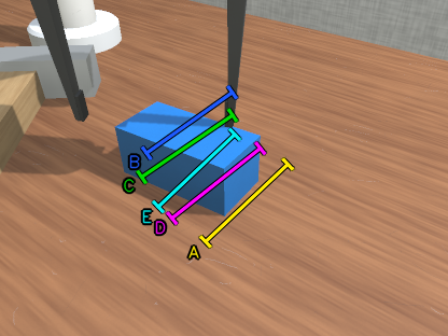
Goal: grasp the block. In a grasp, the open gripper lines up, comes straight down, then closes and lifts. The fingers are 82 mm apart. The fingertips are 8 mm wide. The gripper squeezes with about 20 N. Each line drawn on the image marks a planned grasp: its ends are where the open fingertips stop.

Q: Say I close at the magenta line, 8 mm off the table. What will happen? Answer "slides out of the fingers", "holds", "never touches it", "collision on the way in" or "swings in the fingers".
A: holds
